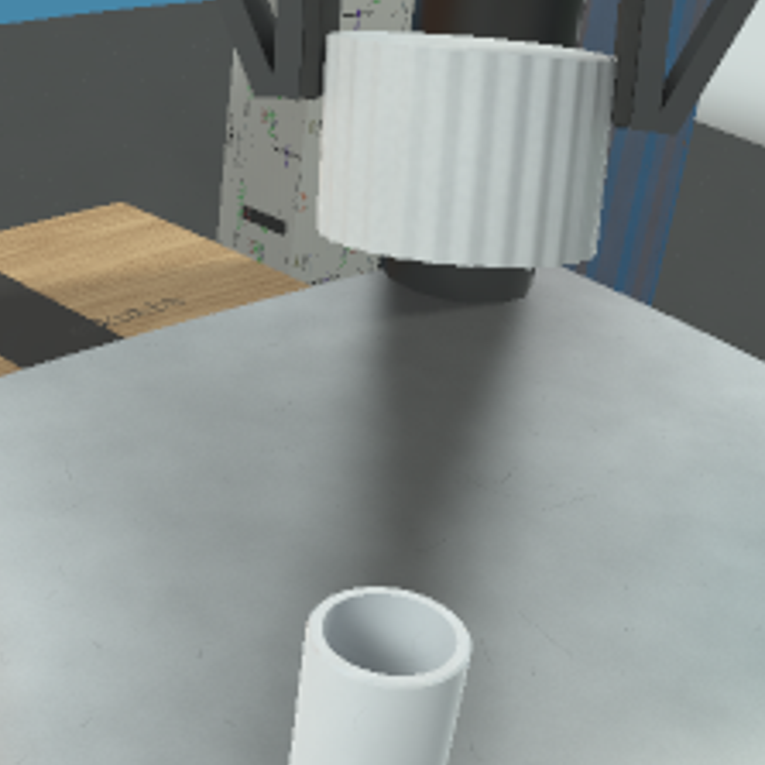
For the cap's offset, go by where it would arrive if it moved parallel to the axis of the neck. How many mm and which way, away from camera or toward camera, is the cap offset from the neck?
2 mm toward the camera.

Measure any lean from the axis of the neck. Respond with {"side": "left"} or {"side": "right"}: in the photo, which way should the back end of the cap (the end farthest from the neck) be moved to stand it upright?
{"side": "right"}

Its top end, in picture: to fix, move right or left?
right

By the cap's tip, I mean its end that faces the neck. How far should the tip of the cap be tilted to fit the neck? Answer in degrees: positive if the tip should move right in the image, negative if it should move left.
-4°

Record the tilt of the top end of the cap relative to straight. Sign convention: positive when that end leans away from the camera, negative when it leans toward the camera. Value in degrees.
8°

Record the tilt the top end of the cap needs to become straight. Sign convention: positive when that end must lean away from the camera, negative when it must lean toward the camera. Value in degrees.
-8°
